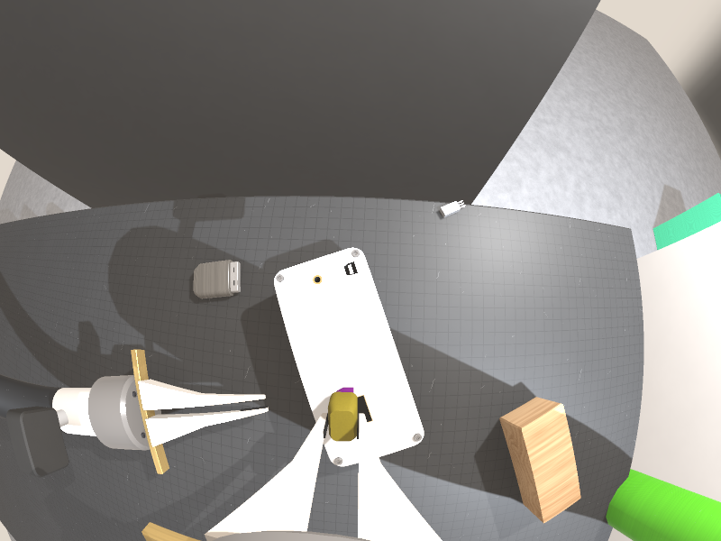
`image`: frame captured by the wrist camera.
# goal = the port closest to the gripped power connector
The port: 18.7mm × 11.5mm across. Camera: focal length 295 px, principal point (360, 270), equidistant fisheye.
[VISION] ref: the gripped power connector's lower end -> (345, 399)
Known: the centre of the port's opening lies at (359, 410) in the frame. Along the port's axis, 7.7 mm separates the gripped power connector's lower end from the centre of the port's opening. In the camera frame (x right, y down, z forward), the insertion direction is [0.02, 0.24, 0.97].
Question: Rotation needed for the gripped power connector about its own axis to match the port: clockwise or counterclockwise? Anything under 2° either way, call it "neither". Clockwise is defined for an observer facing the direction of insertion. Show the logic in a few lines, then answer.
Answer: Across its tip, its midline runs from (336, 399) to (353, 399)
Matched to the port, that would run from (337, 402) to (353, 397)
So it's rolled about 18° clockwise
Answer: counterclockwise

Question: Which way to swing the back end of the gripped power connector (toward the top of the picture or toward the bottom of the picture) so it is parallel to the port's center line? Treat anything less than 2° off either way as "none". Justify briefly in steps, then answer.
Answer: Tip at (345, 399)
30 mm back along its center line: (342, 422)
If it were straight, that would be at (341, 410)
The difference has a component of 12.2 px toward the bottom of the picture
At about 1.73 px/mm, that's 12.2 / 1.73 = 7.1 mm
Its back end leans asin(7.1 / 30) = 14° that way, so its tip points toward the top of the picture
Answer: up

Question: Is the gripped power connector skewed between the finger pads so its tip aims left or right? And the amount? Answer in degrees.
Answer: 0°

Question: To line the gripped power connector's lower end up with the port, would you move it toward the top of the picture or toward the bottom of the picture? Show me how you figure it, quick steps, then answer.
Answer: Tip at (345, 399), port at (359, 410)
Gap along the axis ≈ 7.7 mm
Pushed straight in, it lands at (346, 397)
Its miss has a component of 12.9 px toward the top of the picture
Scale that way ≈ 1.43 px/mm
Offset = 12.9 / 1.43 = 9.0 mm
Answer: down
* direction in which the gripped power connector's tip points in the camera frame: [0.00, 0.00, 1.00]
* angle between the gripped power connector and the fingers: 0°
